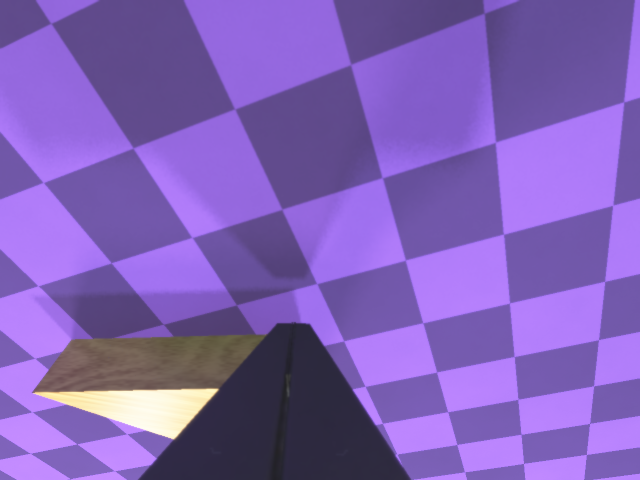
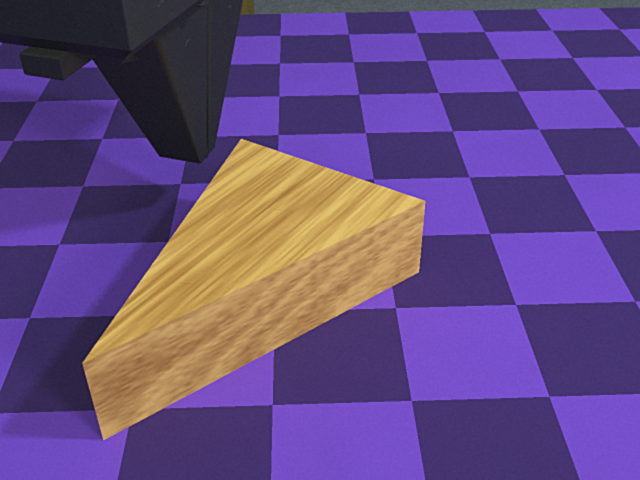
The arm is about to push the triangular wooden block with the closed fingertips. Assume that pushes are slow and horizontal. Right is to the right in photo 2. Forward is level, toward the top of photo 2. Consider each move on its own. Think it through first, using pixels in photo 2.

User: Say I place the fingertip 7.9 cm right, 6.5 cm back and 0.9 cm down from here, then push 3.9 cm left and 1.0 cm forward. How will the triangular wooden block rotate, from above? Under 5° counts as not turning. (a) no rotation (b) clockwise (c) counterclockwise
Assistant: Center of mass: (265, 256)
Path: (436, 296) to (299, 274)
Looking along the push, its line passes 0.1 cm left of the center of mass.
The fingertip meets that side 38° from head-on, so it slides along it, and the force ends up right of the center of mass.
That turns it counterclockwise.
Answer: c

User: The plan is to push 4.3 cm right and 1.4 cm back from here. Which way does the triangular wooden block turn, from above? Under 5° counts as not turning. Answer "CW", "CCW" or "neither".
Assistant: Center of mass: (265, 256)
Path: (187, 153) to (311, 174)
Looking along the push, its line passes 4.0 cm left of the center of mass.
Pushing on the left turns it clockwise.
Answer: CW

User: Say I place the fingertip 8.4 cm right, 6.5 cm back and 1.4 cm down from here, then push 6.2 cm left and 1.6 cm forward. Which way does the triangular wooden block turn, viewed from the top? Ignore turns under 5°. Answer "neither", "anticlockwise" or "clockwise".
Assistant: Center of mass: (265, 256)
Path: (453, 308) to (243, 273)
Looking along the push, its line passes 0.1 cm right of the center of mass.
The fingertip meets that side 38° from head-on, so it slides along it, and the force ends up right of the center of mass.
That turns it counterclockwise.
Answer: anticlockwise
